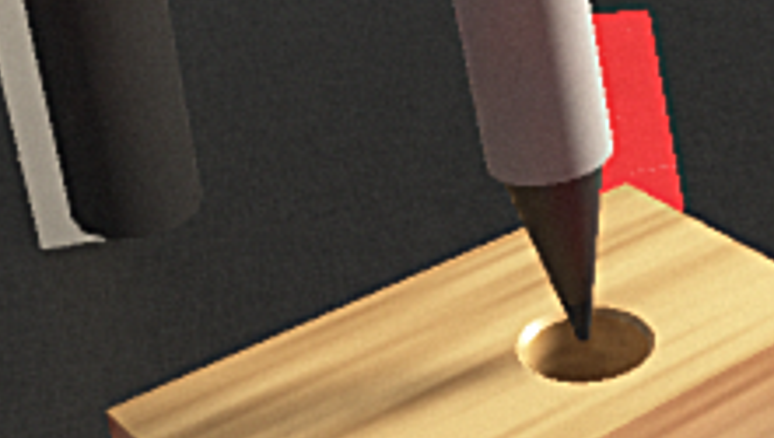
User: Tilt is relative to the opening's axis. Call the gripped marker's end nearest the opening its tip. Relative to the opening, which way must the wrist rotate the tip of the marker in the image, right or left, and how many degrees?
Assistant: Left, 5.6 degrees
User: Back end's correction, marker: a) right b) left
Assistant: a
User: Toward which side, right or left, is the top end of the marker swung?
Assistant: left
